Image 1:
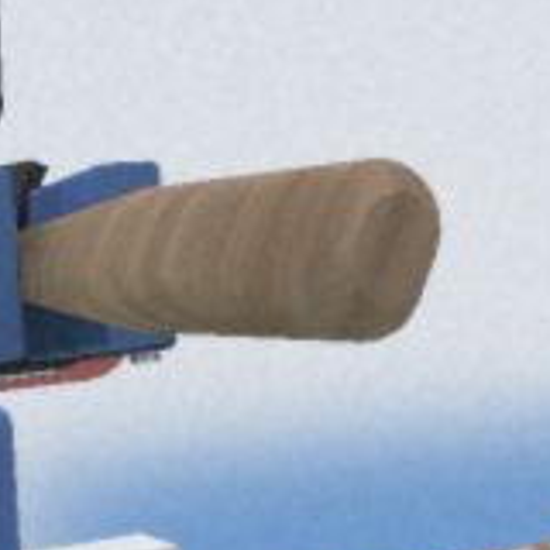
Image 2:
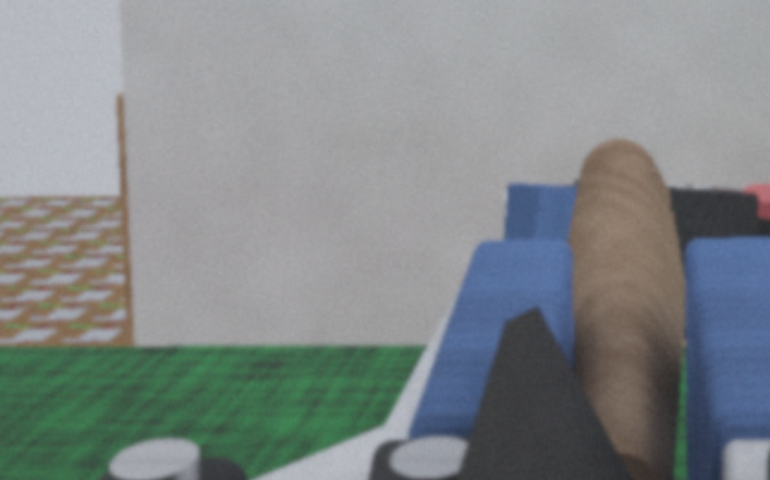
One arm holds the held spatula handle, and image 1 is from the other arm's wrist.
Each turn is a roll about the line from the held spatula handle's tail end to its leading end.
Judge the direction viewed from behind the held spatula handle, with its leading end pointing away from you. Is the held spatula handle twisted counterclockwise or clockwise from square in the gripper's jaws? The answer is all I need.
Counterclockwise

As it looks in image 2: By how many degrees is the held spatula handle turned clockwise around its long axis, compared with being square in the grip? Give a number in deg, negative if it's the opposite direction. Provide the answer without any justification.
-27

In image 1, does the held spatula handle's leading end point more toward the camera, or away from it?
Toward
